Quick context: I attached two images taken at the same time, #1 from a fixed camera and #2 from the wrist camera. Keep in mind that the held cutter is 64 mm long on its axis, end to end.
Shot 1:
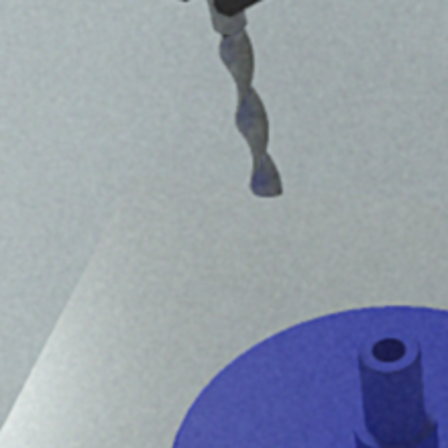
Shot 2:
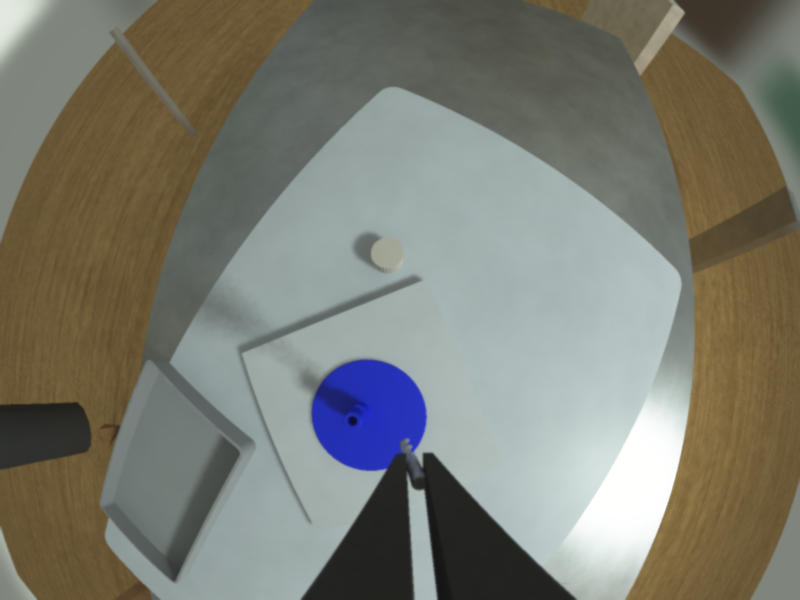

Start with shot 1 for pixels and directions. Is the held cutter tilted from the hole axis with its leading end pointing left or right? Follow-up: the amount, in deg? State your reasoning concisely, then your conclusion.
Leading end at (267, 192)
30 mm back along its center line: (236, 52)
If it were straight, that would be at (248, 53)
The difference has a component of 12.5 px left
At about 6.09 px/mm, that's 12.5 / 6.09 = 2.1 mm
Its back end leans asin(2.1 / 30) = 4° that way, so its leading end points right
So: right, 4 degrees

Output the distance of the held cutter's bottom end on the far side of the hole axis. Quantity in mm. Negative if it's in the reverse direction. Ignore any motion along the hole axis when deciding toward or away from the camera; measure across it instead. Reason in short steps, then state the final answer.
Shot 1: leading end at (267, 192), hole at (388, 350)
Shot 2: leading end at (404, 441), hole at (352, 421)
Let g be the gap along the axis, d the offset away from shot 1's camera, and s the offset to the right in shot 1
s ≈ -17.8 mm
In shot 1 it looks 29.0 mm out along the axis: 0.71 g + 0.7 d + 0.03 s = 29.0
In shot 2 it looks 28.1 mm across the axis (right is positive): 0.98 d - 0.21 s = 28.1
Solving: g = 17.1 mm, d = 24.9 mm
So: 24.9

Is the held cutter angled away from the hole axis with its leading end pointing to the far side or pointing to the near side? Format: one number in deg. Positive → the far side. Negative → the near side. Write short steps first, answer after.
If it were straight, the held cutter would be seen about 51° from end-on
It's seen about 52° from end-on
Its back end leans 52 - 51 = 1° to the far side, so its leading end points to the near side
So: -1
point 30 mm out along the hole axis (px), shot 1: (377, 216)
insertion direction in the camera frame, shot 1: [0.05, 0.80, 0.60]
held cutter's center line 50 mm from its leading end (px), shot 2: (415, 471)
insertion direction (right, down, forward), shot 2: [0.00, 0.19, 0.98]
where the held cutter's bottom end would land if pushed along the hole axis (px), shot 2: (403, 434)
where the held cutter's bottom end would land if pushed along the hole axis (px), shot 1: (277, 264)

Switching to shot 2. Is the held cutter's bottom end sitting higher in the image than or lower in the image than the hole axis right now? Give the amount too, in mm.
lower, 7.5 mm

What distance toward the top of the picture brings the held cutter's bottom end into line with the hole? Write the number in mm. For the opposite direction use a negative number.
7.5
